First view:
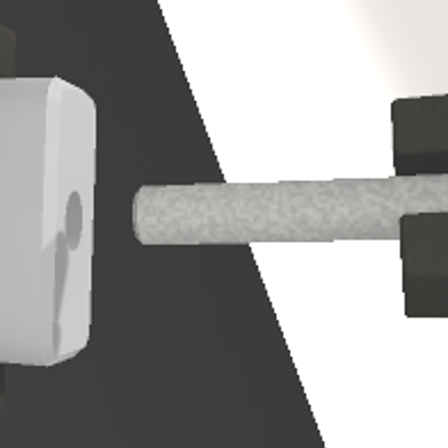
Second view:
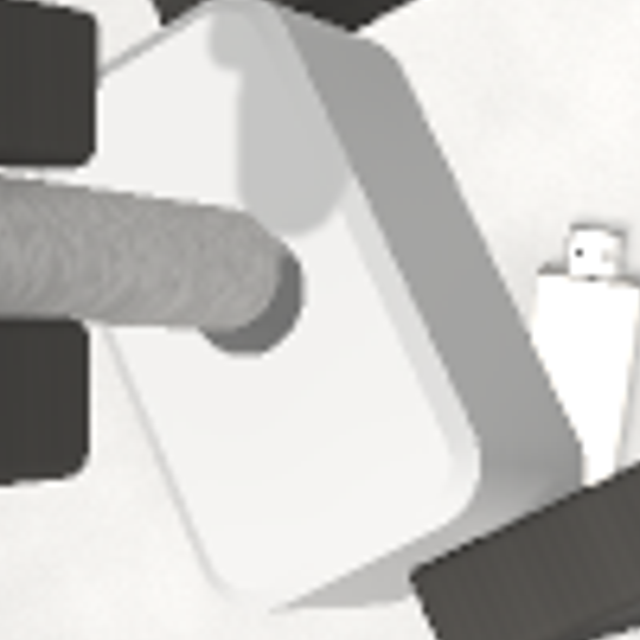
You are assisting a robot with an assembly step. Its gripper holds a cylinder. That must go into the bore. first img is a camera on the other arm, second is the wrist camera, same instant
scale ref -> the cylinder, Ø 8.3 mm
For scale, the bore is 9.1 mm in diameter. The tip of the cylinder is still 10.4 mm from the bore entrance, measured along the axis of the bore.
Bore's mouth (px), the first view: (74, 220)
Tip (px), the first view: (138, 215)
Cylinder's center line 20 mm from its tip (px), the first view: (285, 211)
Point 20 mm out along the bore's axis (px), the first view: (210, 225)
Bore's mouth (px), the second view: (246, 292)
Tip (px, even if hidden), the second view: (226, 269)
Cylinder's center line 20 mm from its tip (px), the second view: (94, 256)
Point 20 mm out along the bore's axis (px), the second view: (112, 268)
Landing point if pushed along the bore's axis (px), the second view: (291, 281)
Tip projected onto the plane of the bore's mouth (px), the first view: (67, 213)
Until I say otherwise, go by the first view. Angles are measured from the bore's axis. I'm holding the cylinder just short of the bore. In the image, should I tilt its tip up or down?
Up
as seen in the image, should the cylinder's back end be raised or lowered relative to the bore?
it should be lowered.
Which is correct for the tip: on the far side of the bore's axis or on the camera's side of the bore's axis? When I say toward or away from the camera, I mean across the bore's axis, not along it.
Camera's side
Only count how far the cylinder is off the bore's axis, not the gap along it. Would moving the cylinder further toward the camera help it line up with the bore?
No
